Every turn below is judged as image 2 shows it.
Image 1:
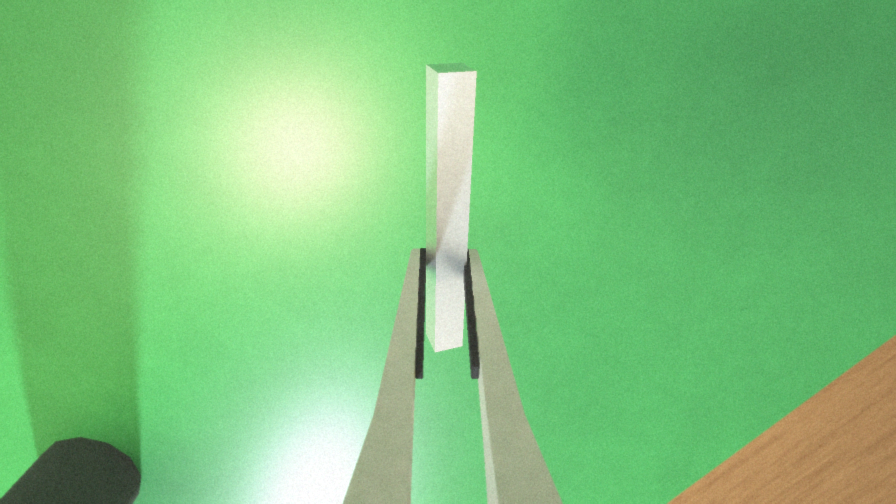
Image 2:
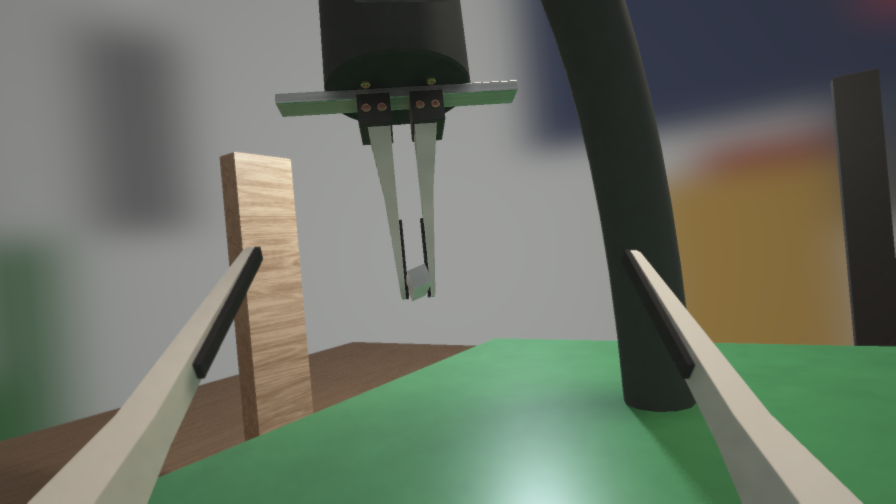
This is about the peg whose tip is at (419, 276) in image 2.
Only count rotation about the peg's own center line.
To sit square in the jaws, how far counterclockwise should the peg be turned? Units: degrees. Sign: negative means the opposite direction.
-18
